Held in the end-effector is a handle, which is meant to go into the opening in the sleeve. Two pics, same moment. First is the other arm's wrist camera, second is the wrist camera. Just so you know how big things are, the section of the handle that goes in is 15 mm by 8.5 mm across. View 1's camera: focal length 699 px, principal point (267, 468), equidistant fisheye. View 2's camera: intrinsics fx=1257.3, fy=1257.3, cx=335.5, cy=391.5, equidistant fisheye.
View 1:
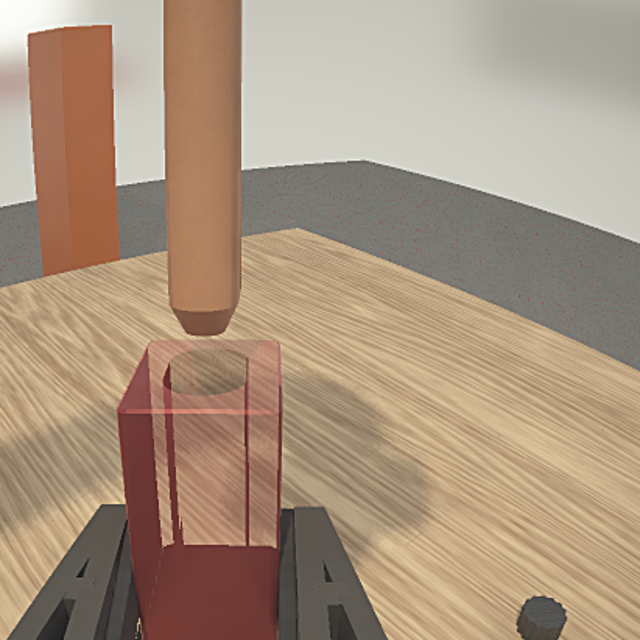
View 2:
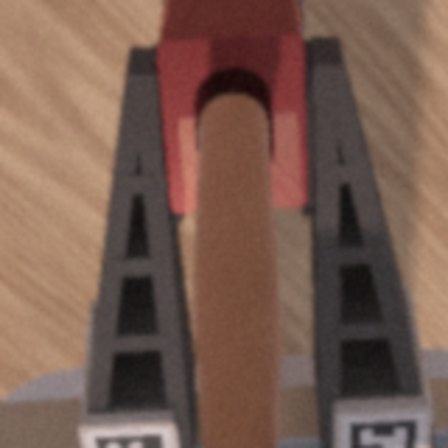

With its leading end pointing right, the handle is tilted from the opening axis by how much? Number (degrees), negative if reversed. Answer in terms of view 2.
0
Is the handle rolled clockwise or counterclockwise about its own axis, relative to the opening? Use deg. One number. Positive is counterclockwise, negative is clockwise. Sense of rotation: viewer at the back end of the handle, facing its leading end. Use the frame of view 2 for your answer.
0
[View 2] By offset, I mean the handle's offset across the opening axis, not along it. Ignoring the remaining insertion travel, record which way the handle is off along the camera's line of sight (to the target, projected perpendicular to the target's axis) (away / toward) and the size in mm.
Toward, 1.0 mm
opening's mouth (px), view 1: (206, 369)
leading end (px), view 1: (206, 325)
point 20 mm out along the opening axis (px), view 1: (203, 214)
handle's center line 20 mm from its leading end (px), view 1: (204, 167)
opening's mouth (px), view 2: (234, 126)
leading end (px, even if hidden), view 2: (234, 136)
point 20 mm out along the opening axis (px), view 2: (235, 192)
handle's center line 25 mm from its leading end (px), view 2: (235, 227)
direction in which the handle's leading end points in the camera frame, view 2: [-0.08, -0.58, 0.81]
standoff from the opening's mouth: 5.7 mm
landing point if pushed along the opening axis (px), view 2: (234, 119)
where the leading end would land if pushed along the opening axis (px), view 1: (207, 367)
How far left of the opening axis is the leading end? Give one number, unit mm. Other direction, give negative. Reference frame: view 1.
-0.1
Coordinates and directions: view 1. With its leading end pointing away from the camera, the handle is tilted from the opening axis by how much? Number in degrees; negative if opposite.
0
